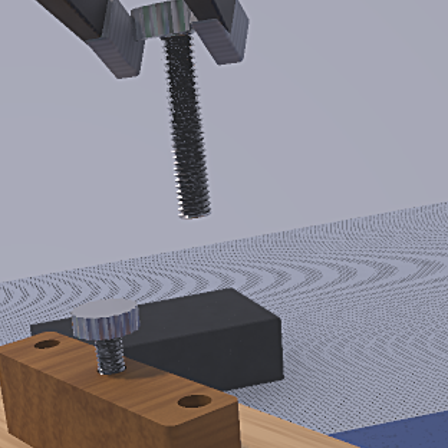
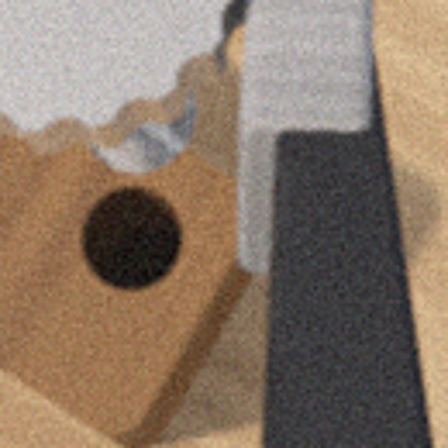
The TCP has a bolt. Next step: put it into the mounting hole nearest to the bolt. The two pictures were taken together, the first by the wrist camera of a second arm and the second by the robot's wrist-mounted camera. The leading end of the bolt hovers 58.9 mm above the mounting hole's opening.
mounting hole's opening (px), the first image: (194, 401)
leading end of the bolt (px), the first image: (195, 215)
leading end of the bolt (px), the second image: (138, 114)
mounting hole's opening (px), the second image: (131, 238)
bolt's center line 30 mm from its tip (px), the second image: (103, 35)
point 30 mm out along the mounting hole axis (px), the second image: (111, 197)
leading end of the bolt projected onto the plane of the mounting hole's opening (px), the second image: (173, 212)
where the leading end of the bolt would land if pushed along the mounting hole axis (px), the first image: (210, 398)
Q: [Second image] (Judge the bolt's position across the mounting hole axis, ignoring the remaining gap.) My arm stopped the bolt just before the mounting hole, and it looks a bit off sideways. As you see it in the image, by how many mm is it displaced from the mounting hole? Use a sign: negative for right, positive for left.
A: -4.4 mm
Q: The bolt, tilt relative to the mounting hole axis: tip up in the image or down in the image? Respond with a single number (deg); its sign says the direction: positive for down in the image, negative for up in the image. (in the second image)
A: 1
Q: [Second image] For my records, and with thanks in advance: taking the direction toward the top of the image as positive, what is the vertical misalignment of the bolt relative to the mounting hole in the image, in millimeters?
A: +2.7 mm
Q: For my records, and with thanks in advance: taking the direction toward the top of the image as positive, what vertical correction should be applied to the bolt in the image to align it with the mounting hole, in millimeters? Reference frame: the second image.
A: -2.7 mm
